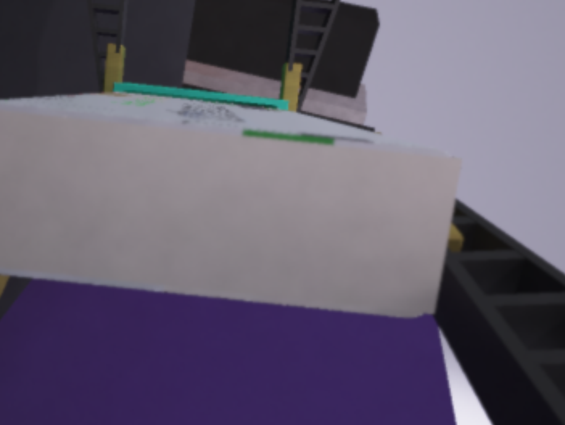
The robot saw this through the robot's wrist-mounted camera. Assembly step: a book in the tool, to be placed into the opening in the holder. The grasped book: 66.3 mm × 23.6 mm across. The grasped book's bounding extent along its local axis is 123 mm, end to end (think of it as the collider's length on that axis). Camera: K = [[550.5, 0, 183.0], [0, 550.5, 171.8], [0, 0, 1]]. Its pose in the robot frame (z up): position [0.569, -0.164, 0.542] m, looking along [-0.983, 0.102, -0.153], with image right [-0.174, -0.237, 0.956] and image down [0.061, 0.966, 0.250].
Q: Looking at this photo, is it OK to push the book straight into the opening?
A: Yes. It's lined up and straight, so slide it straight in.
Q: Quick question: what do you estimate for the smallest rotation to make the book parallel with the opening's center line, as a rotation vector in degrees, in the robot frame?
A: [0, 0, 0]
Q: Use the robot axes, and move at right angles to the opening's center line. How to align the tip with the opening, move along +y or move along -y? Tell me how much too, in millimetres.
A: 0.0 mm
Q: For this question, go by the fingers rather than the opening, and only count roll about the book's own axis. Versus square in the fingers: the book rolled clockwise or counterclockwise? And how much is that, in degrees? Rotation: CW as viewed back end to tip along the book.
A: Clockwise, 9°
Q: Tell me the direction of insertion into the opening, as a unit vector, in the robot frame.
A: [-0.98, -0.05, -0.17]
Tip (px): [197, 134]
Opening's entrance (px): [197, 127]
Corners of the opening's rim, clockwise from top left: [118, 88], [282, 106], [274, 165], [113, 148]
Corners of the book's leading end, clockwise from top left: [106, 90], [294, 110], [285, 176], [101, 157]
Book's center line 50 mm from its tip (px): [198, 150]
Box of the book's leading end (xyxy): [101, 90, 294, 176]
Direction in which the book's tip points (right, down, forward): [0.02, -0.15, 0.99]
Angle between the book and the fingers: 19°
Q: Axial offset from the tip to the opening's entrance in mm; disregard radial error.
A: Unclear when looking along the axis: roughly 19 to 43 mm. A look from the side would help.
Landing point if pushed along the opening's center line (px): [196, 127]
